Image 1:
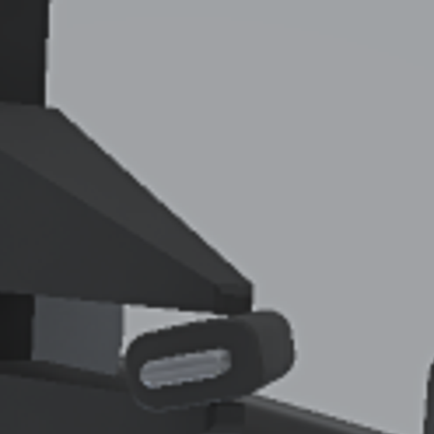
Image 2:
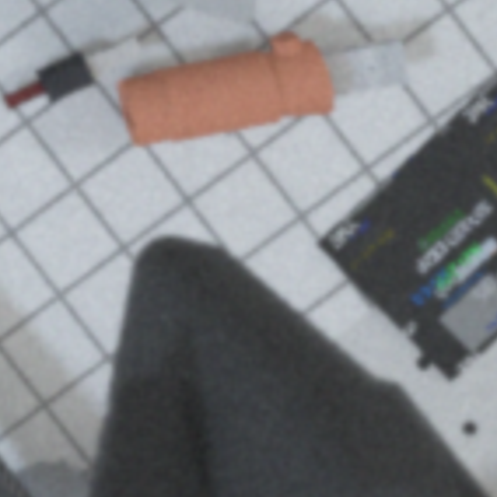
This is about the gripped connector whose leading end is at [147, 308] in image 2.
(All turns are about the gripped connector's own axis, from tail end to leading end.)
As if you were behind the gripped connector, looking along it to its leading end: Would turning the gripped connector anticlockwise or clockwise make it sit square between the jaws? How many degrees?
14° anticlockwise
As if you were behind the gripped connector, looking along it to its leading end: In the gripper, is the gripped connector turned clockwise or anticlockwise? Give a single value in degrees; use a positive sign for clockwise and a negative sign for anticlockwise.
14
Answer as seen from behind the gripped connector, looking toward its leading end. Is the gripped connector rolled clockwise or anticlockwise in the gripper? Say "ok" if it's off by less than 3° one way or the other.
clockwise
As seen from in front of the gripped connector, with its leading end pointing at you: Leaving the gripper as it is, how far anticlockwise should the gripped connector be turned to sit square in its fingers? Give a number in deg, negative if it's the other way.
-14
